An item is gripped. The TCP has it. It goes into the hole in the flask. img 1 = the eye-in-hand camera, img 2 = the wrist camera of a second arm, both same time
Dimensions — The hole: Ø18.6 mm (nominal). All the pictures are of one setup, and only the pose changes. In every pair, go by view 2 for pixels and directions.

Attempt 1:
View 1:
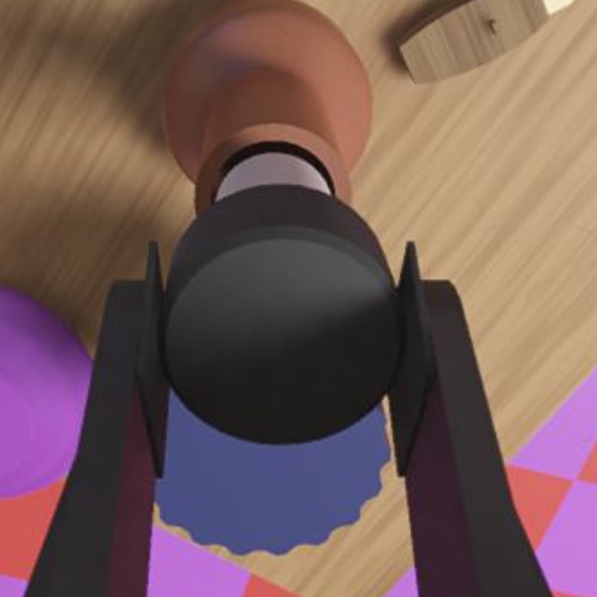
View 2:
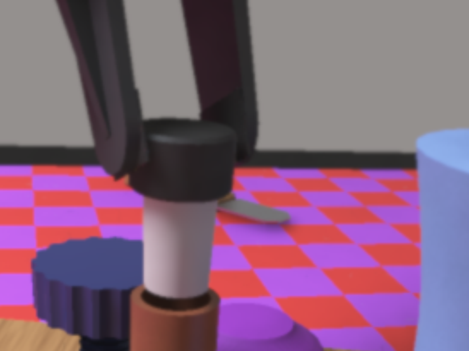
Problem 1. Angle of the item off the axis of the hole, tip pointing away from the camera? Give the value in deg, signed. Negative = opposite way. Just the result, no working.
0
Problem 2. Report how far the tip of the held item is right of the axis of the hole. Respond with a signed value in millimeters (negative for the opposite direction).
0.0
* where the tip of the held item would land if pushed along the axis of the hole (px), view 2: [176, 296]

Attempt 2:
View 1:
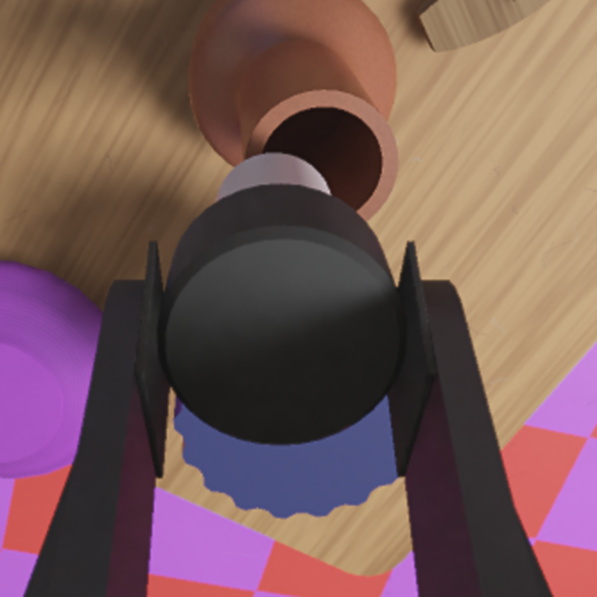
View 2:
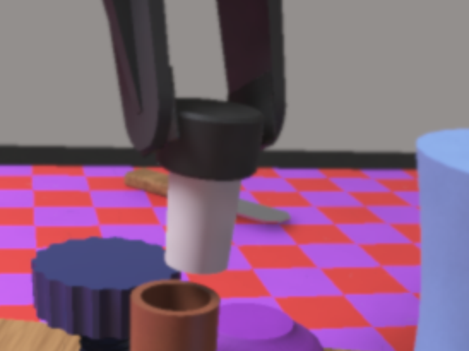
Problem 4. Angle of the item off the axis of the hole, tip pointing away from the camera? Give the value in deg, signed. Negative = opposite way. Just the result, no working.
0
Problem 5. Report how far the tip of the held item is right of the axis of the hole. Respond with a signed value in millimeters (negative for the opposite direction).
5.0
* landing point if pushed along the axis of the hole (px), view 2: [195, 287]

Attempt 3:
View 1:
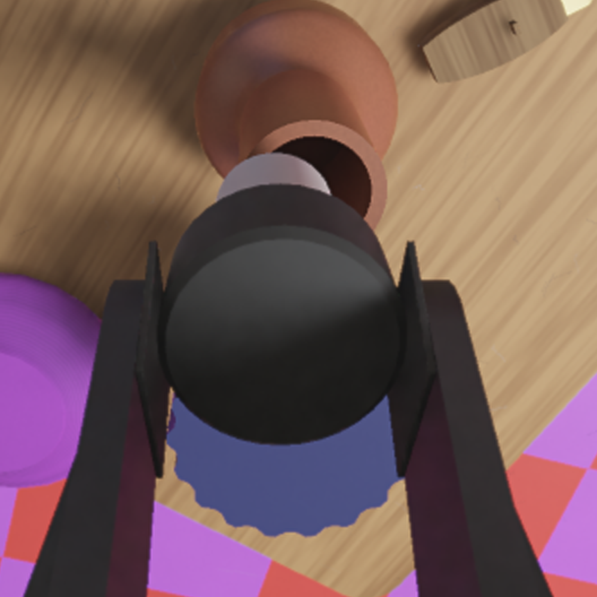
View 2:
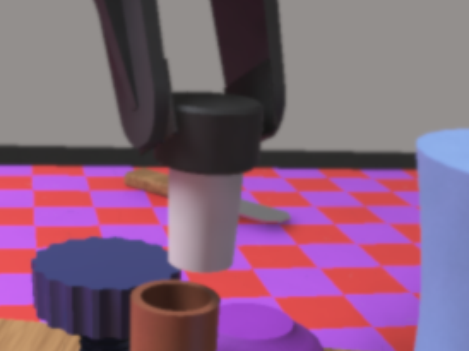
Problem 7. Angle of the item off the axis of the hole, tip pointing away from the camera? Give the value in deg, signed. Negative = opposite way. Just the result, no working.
0
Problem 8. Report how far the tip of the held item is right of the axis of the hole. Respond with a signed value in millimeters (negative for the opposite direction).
6.0
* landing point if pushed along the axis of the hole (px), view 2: [198, 295]
